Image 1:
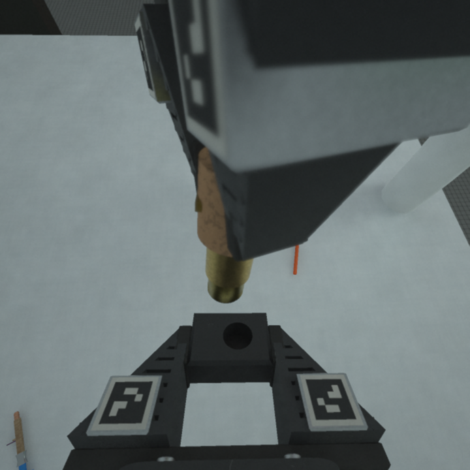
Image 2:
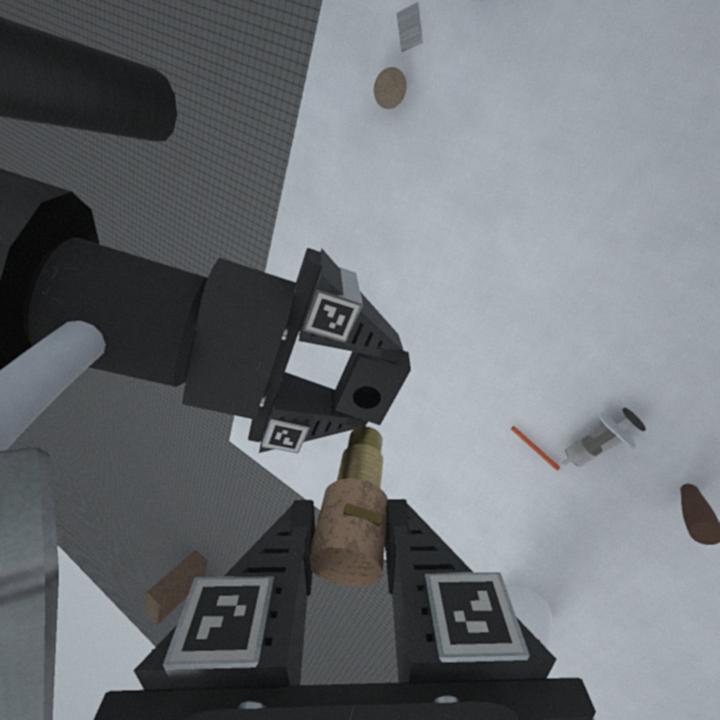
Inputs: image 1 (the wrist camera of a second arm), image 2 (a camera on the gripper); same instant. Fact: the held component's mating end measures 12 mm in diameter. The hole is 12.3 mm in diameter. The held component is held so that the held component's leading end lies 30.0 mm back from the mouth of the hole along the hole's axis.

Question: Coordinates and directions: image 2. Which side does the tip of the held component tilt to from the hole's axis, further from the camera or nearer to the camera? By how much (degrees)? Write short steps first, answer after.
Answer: Tip at (366, 437)
30 mm back along its center line: (353, 512)
If it were straight, that would be at (363, 509)
The difference has a component of 4.7 px further from the camera
At about 2.21 px/mm, that's 4.7 / 2.21 = 2.1 mm
Its rear end leans asin(2.1 / 30) = 4° that way, so its tip points nearer to the camera
So: 4 degrees nearer
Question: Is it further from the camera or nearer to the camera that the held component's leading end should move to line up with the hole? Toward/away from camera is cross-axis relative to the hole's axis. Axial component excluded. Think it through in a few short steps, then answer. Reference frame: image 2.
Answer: Image 2: tip at (366, 437), hole at (366, 397)
Image 1: tip at (225, 289), hole at (237, 335)
Let g be the gap along the axis, d the offset away from image 2's camera, and s the offset to the right in image 2
s ≈ 0.4 mm
In image 2 it looks 14.2 mm out along the axis: 0.61 g + 0.8 d = 14.2
In image 1 it looks -4.8 mm across the axis (right is positive): 0.92 d - 0.39 s = -4.8
Solving: g = 29.9 mm, d = -5.0 mm
So: Further
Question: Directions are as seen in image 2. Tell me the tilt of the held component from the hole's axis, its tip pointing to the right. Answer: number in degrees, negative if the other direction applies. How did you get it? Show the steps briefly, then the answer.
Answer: Tip at (366, 437)
30 mm back along its center line: (353, 512)
If it were straight, that would be at (363, 509)
The difference has a component of 9.2 px to the left
At about 3.41 px/mm, that's 9.2 / 3.41 = 2.7 mm
Its rear end leans asin(2.7 / 30) = 5° that way, so its tip points to the right
So: 5
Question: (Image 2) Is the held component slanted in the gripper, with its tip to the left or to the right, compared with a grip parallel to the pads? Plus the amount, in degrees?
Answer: 9 degrees right
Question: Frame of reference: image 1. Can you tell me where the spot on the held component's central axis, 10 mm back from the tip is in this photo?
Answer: (228, 269)
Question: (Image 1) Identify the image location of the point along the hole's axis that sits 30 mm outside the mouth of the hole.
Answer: (239, 286)
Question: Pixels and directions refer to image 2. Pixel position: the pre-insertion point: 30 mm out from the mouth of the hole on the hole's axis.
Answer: (364, 447)
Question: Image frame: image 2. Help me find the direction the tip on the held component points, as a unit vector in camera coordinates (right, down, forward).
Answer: [0.12, -0.58, 0.81]
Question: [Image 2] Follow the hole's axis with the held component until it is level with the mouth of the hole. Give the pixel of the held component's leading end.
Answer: (368, 388)
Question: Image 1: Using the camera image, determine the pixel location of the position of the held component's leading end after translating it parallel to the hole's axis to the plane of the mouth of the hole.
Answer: (225, 338)
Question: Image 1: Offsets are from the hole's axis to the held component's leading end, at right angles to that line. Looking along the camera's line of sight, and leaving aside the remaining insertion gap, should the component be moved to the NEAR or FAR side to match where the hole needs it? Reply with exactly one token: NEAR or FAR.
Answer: FAR
